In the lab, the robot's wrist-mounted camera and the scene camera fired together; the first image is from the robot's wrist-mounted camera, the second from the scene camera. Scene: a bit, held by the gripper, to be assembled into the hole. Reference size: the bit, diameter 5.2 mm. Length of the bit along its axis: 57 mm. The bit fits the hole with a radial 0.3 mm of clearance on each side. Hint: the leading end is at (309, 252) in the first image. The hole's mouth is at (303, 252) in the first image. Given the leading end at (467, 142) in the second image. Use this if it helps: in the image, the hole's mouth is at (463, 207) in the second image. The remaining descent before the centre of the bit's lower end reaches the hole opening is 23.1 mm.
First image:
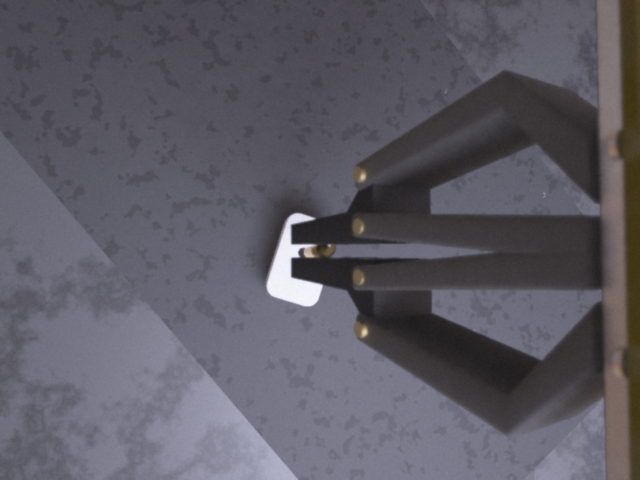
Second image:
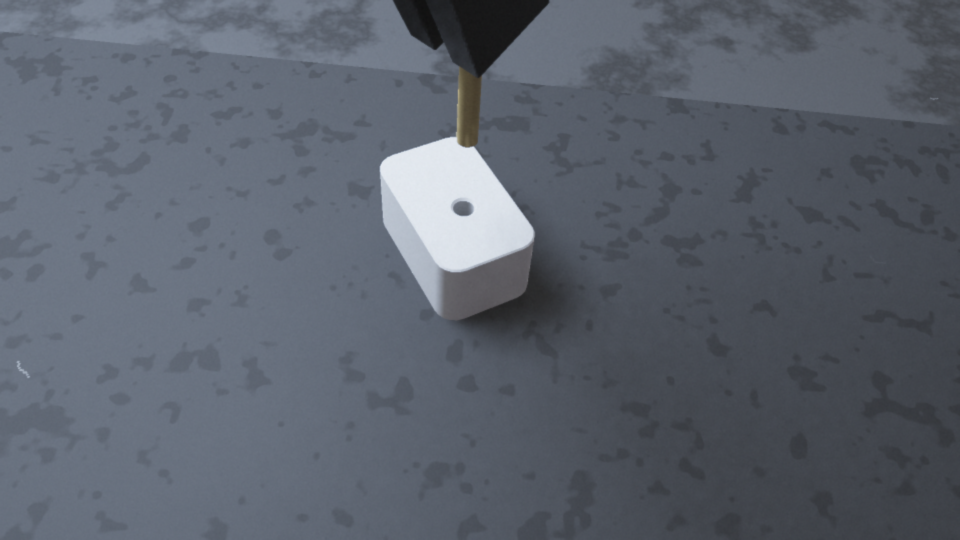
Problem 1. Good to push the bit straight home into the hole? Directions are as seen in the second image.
Yes. It's lined up and straight, so guide it straight in.
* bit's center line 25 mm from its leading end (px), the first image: (316, 251)
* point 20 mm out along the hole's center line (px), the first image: (308, 252)
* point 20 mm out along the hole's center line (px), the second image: (466, 151)
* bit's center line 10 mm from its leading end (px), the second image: (468, 110)
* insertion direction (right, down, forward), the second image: [-0.05, 0.62, 0.78]
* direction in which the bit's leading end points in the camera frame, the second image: [-0.05, 0.62, 0.78]
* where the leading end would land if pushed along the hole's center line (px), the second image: (463, 206)
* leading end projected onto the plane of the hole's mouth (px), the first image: (303, 252)
